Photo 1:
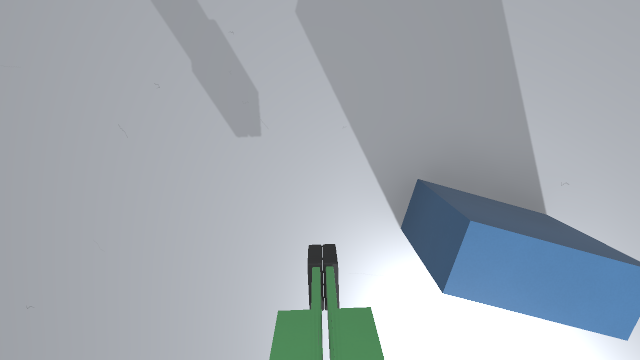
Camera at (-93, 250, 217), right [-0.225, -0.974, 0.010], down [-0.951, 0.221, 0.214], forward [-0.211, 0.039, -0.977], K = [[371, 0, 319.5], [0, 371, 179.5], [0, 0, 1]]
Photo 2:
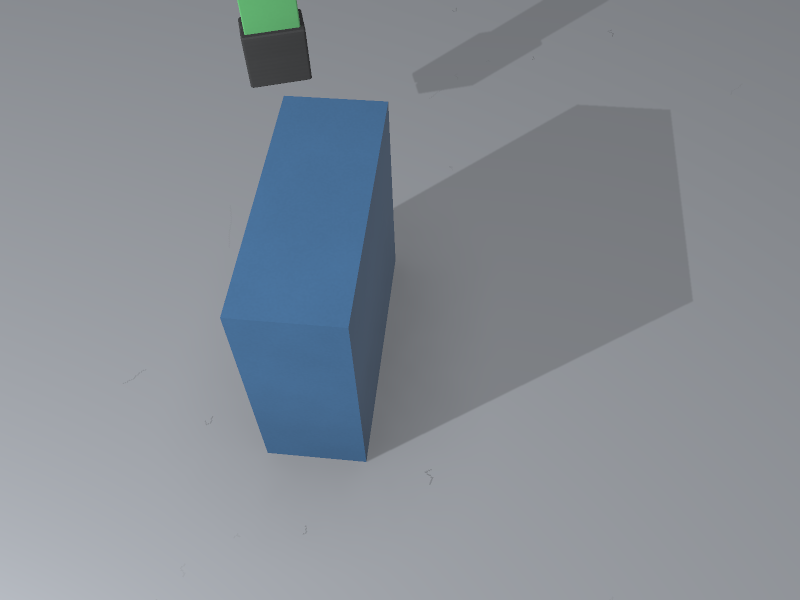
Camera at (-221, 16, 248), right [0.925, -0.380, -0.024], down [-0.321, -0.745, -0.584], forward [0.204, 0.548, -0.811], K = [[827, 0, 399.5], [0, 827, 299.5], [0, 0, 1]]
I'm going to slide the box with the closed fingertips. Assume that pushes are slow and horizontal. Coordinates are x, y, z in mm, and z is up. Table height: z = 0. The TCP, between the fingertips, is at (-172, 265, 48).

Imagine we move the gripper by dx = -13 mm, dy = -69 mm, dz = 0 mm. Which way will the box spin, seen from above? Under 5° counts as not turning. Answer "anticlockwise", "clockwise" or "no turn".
no turn
